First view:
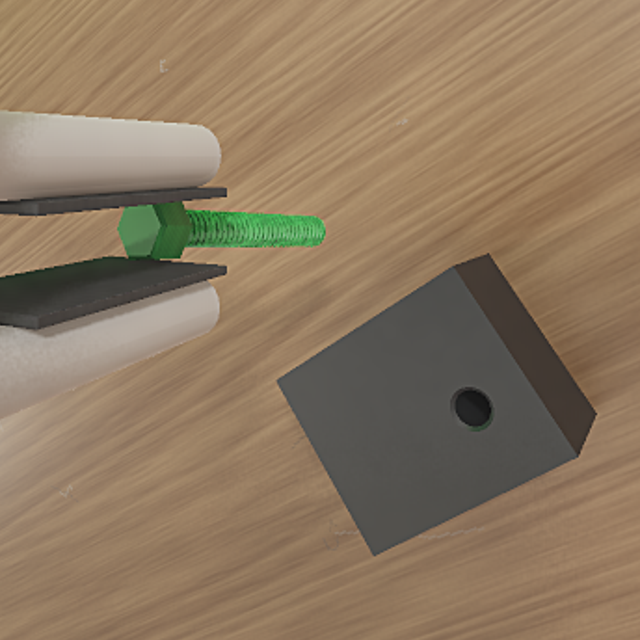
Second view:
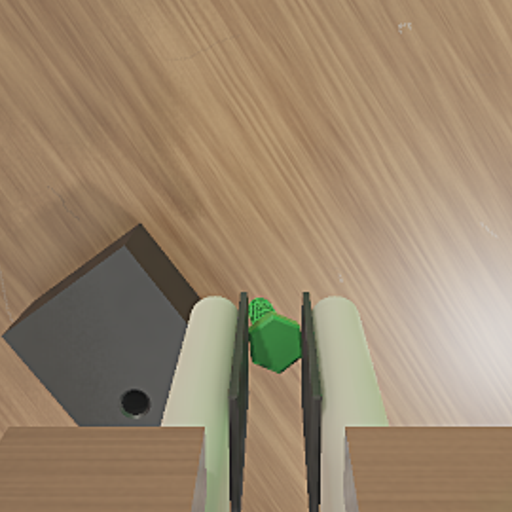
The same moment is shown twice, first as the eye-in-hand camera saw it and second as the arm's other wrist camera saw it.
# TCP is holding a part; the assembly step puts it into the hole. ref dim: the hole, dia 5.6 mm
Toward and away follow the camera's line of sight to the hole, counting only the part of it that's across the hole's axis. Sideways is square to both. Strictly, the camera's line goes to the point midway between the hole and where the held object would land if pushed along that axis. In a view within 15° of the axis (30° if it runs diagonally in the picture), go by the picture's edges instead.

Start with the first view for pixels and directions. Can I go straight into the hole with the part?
No. Tilt the part's tail end 8 degrees down in the image and 7 degrees toward the camera, pivoting on its tip. Shift the part 34.4 mm down in the image and 7.7 mm toward the camera. Then slide it straight in.
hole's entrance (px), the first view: (471, 409)
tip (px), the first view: (313, 231)
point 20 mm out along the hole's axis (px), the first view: (431, 449)
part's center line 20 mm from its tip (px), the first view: (228, 229)
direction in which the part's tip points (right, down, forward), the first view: [0.62, 0.07, 0.79]
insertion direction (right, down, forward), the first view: [0.48, 0.00, 0.88]
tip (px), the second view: (259, 309)
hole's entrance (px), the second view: (134, 404)
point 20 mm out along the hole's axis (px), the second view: (118, 450)
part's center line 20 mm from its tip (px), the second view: (268, 326)
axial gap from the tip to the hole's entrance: 8.7 mm
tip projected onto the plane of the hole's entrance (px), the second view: (259, 296)
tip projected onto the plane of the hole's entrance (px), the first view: (336, 228)

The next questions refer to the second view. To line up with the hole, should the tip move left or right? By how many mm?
21.1 mm left

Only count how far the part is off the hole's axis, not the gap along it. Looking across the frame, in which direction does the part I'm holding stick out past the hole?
To the right.
